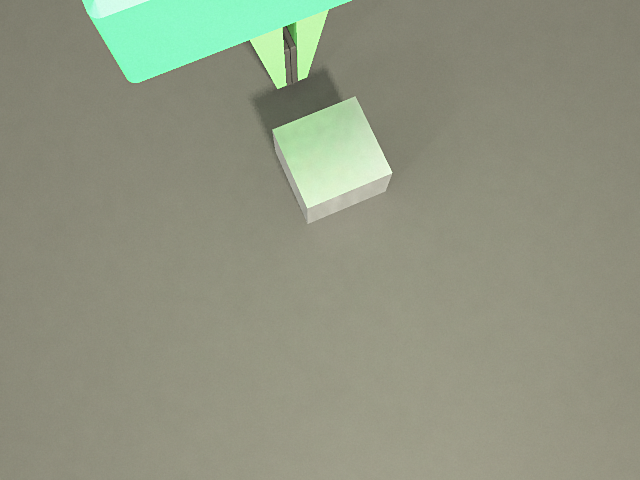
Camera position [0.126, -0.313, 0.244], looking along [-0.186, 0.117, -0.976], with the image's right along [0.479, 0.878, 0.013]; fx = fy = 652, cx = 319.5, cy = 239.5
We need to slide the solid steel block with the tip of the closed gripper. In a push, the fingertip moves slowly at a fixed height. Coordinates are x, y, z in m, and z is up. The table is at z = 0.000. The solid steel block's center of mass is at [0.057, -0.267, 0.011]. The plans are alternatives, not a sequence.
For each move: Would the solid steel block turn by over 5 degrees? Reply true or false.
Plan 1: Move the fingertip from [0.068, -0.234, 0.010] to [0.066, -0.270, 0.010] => true
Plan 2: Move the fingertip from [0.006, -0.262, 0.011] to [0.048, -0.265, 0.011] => false
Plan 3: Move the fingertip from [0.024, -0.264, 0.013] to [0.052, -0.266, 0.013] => false
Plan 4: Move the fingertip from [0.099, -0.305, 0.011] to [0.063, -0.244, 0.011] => true
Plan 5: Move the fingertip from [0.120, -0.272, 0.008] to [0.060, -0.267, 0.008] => false
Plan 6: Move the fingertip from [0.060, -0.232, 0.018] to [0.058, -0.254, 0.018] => false
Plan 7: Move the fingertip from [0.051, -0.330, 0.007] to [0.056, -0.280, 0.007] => false
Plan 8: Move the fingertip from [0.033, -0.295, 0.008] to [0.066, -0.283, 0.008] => true
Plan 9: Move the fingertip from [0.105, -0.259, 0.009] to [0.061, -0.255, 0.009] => true
